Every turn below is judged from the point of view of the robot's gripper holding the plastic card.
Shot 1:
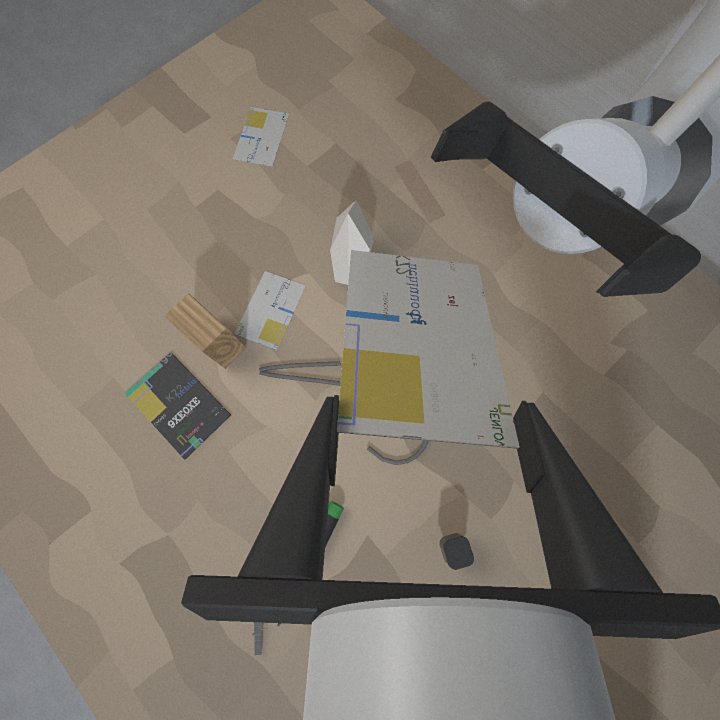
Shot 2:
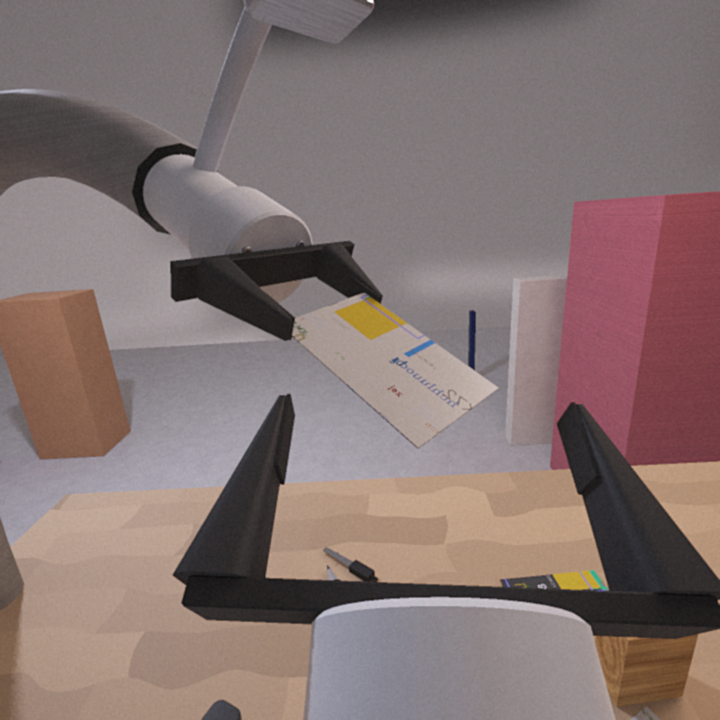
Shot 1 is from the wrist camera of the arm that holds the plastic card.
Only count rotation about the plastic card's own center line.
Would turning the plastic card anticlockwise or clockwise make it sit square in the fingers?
anticlockwise
